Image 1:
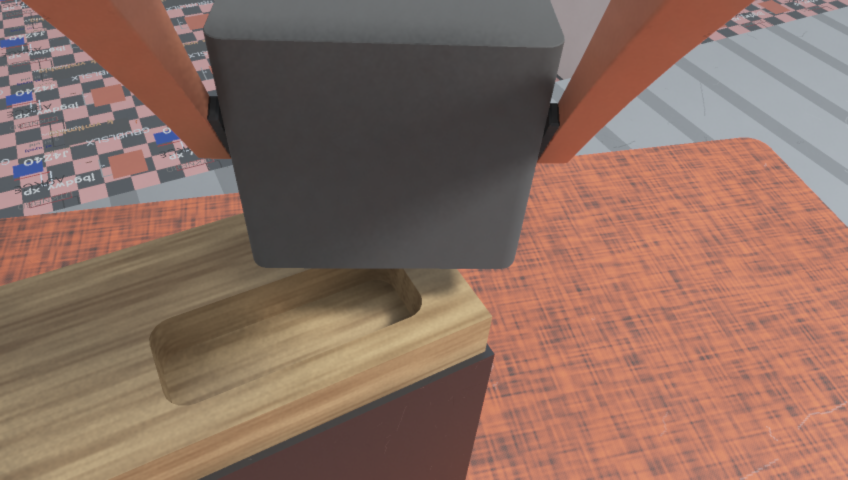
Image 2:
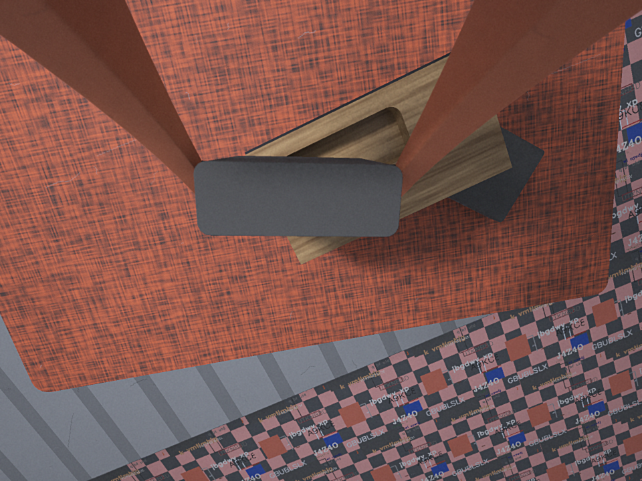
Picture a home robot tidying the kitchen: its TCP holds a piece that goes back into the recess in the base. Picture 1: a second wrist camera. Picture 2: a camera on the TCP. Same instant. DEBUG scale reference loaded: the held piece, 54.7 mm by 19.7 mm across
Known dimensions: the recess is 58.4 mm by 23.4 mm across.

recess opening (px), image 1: (291, 317)
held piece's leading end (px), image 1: (385, 234)
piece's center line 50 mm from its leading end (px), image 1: (387, 16)
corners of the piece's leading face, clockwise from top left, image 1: (264, 202), (504, 205), (516, 269), (251, 268)
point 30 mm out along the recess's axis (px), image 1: (274, 222)
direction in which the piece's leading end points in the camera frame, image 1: [-0.05, 0.69, 0.72]
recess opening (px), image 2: (347, 156)
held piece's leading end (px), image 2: (300, 181)
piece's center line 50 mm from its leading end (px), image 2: (299, 200)
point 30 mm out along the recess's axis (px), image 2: (357, 159)
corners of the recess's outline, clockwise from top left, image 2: (277, 160), (397, 102), (415, 152), (299, 207)
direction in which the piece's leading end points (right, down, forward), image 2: [-0.06, -0.26, 0.96]
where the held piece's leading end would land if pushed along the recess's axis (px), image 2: (300, 177)
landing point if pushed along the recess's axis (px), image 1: (385, 283)
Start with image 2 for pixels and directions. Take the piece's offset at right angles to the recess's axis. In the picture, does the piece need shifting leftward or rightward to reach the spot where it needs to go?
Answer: It needs shifting rightward.
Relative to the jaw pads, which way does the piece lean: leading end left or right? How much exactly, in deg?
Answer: 0°
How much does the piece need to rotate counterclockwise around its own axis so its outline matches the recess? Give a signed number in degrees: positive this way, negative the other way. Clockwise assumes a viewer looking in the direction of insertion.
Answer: 26
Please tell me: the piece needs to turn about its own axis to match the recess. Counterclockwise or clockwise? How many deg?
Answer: counterclockwise, 26°
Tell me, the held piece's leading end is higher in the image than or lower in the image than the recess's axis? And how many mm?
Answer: lower, 9 mm
